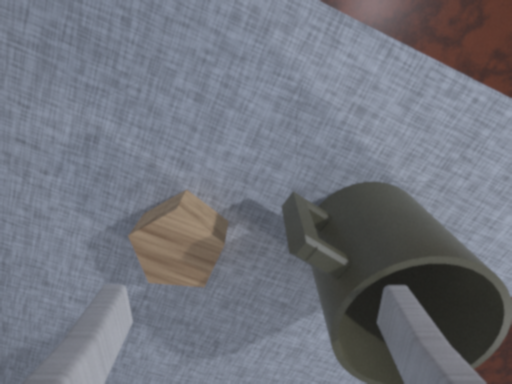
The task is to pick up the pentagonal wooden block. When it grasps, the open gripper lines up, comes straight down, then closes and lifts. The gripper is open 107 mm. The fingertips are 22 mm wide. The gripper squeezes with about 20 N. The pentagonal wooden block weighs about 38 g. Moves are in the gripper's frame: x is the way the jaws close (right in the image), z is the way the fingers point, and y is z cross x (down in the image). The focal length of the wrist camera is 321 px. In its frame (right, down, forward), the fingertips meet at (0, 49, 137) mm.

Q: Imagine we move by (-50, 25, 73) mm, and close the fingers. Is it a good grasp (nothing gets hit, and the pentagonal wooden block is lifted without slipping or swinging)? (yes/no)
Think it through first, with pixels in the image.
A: Open fingertips: (100, 255) and (260, 255)
Their height above the table: 15 mm
Way in: clear.
The fingers overlap it by 14 mm from their tips.
Width at the pads: 49 mm
Once gripped, the pads press on it about 20° from head-on.
Weight: about 38 g
Center of mass: (181, 240), 11 mm horizontally from the middle of where it's gripped
The pads can hold that.
Answer: yes
